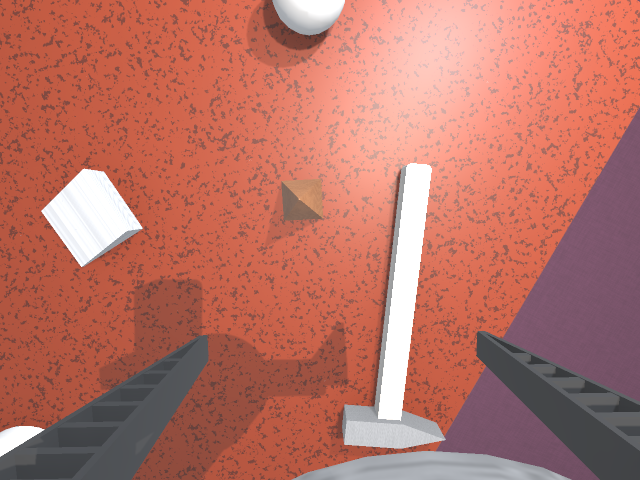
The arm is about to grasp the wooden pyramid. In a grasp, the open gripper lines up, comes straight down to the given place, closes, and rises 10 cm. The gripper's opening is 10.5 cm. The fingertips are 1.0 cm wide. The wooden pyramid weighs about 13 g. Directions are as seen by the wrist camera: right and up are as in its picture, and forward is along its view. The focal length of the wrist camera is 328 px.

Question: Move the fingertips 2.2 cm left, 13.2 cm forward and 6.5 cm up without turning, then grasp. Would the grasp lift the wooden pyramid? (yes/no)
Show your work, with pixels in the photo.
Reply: Open fingertips: (237, 211) and (370, 209)
Their height above the table: 3.0 cm
Way in: clear.
The fingers overlap it by 1.3 cm from their tips.
Width at the pads: 1.5 cm
Once gripped, the pads press on it about 20° from head-on.
Weight: about 13 g
Center of mass: (301, 199), 0.6 cm horizontally from the middle of where it's gripped
The pads can hold that.
Answer: yes

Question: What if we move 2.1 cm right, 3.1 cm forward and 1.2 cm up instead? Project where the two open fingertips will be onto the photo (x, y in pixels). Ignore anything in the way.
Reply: (274, 302) and (490, 299)

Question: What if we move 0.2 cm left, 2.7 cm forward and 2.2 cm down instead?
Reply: (224, 374) and (445, 371)
